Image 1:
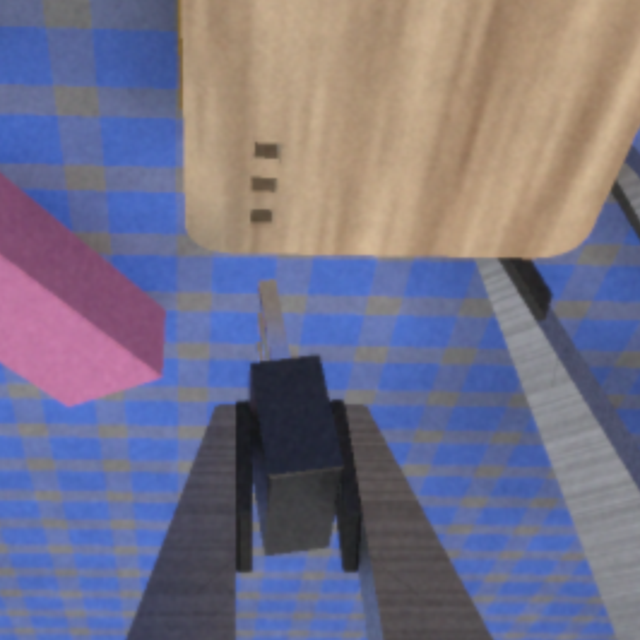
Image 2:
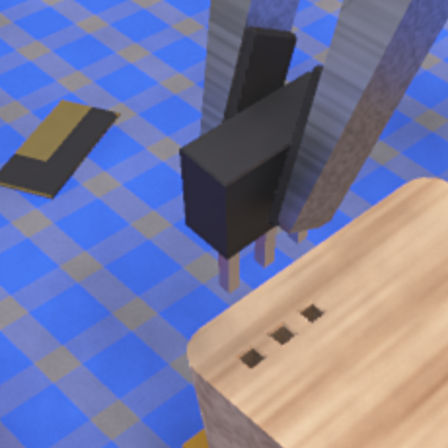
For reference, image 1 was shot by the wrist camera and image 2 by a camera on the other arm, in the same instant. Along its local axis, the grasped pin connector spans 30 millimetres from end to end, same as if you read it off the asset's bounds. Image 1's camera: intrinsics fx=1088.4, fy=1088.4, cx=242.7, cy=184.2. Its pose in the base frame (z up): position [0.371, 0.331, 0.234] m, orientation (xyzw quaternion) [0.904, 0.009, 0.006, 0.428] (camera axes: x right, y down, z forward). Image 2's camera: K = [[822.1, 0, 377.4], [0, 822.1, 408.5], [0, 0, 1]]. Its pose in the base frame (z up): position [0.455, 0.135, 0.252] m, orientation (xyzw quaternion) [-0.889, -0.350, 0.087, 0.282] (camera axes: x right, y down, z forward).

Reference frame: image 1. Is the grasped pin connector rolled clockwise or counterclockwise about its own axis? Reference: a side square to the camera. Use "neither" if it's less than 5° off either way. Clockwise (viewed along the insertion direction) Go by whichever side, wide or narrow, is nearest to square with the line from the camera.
clockwise
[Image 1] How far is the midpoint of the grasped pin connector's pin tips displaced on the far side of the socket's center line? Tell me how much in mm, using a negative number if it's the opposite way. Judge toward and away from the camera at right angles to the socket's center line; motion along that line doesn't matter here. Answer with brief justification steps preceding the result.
Image 1: leading end at (265, 316), socket at (264, 186)
Image 2: leading end at (264, 260), socket at (282, 333)
Let g be the gap along the axis, d the offset away from image 1's camera, and s the offset to the right in image 1
s ≈ -0.2 mm
In image 1 it looks 18.6 mm out along the axis: 0.77 g + 0.63 d = 18.6
In image 2 it looks 12.6 mm out along the axis: 0.64 g - 0.53 d - 0.56 s = 12.6
Solving: g = 21.8 mm, d = 2.8 mm
Answer: 2.8
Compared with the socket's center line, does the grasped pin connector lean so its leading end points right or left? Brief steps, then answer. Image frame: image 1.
Leading end at (265, 316)
20 mm back along its center line: (288, 444)
If it were straight, that would be at (267, 445)
The difference has a component of 20.7 px right
At about 7.59 px/mm, that's 20.7 / 7.59 = 2.7 mm
Its rear end leans asin(2.7 / 20) = 8° that way, so its leading end points left
Answer: left
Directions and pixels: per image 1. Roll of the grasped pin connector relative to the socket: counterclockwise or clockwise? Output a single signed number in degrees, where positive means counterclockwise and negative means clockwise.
2
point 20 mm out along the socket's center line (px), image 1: (266, 295)
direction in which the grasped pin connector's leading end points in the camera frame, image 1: [-0.14, -0.77, 0.63]
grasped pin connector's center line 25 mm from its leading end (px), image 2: (268, 150)
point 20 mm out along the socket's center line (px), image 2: (276, 260)
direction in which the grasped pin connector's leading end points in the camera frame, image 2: [-0.14, 0.48, 0.86]
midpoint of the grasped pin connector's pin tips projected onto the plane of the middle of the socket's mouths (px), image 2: (272, 341)
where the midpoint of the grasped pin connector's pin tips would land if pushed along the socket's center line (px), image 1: (263, 197)
